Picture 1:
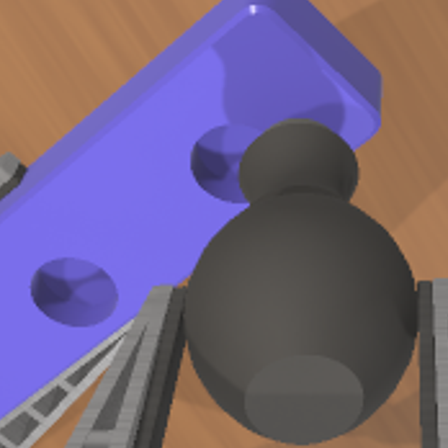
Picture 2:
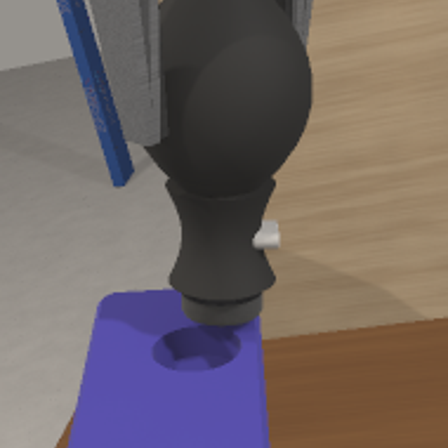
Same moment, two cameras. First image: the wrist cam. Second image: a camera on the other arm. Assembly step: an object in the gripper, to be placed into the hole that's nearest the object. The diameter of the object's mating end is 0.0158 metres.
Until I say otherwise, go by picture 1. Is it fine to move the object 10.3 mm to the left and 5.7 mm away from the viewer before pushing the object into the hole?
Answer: Not yet. Swing the object's tail end 5° to the left, pivoting on its tip. Then make that move, and push it straight in.
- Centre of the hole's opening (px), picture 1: [236, 164]
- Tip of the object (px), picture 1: [298, 154]
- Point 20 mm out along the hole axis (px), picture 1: [220, 231]
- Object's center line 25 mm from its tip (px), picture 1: [300, 239]
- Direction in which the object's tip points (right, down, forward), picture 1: [-0.08, -0.45, 0.89]
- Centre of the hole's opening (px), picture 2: [196, 347]
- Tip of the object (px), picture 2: [222, 309]
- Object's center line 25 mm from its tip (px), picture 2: [220, 185]
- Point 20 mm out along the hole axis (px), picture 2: [187, 250]
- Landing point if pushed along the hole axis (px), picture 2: [223, 318]
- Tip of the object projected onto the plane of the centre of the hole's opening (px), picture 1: [299, 148]
